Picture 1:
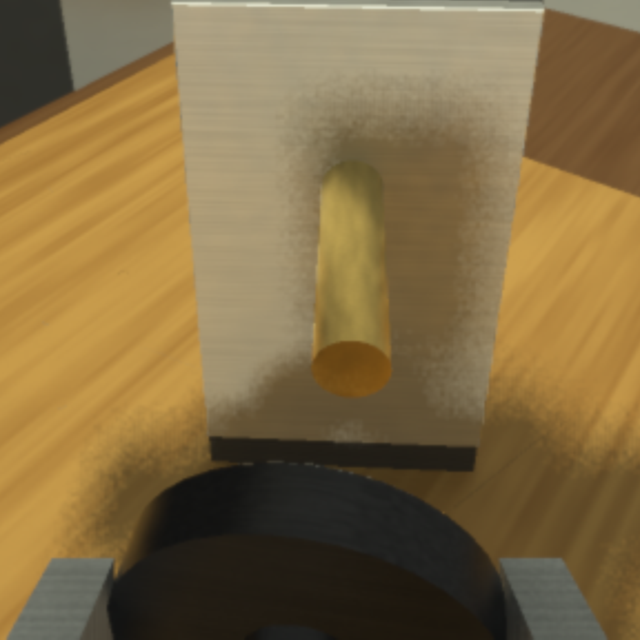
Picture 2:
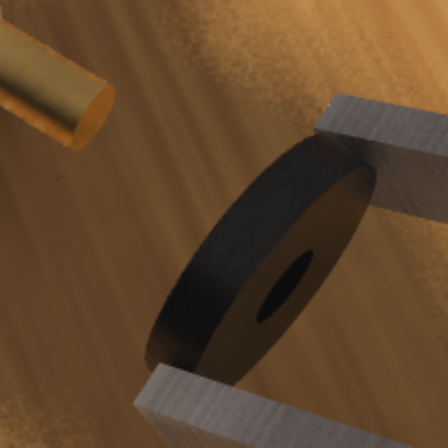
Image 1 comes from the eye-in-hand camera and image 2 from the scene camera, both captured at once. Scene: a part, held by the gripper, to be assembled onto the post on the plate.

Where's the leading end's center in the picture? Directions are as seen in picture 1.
[312, 584]
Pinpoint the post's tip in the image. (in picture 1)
[351, 369]
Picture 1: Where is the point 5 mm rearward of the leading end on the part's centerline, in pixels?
[305, 628]
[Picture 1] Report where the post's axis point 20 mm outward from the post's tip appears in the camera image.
[350, 494]
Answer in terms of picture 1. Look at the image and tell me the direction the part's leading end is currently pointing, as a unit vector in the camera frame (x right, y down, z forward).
[0.15, -0.51, 0.85]
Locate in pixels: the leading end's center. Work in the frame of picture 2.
[240, 252]
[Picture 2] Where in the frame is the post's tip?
[93, 118]
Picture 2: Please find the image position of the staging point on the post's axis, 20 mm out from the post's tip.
[204, 186]
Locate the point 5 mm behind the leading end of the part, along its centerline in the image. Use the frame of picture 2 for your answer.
[267, 272]
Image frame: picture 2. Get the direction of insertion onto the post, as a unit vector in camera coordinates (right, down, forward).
[-0.83, -0.48, 0.27]
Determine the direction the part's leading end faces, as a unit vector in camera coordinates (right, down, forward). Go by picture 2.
[-0.77, -0.56, 0.31]
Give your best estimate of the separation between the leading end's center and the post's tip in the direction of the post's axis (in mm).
29
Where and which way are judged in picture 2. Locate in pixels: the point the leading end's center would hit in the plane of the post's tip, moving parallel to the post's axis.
[77, 150]
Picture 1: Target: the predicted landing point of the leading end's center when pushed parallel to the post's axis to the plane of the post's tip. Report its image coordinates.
[321, 386]
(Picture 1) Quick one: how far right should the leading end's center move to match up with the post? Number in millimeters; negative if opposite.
4
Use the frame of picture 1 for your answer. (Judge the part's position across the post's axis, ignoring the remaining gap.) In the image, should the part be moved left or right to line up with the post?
Right
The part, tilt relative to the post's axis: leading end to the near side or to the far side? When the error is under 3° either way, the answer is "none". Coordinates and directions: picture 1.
none
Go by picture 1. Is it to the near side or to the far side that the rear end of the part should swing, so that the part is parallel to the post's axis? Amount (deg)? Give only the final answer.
0°
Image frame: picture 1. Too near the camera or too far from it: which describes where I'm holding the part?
Too far from it.
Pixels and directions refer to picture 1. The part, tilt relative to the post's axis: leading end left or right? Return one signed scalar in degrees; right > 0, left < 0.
6
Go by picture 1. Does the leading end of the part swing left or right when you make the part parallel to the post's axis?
left
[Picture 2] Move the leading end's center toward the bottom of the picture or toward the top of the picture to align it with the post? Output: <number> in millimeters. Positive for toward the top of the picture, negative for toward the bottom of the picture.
5
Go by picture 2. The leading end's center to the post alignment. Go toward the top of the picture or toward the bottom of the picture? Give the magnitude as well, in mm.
5 mm up
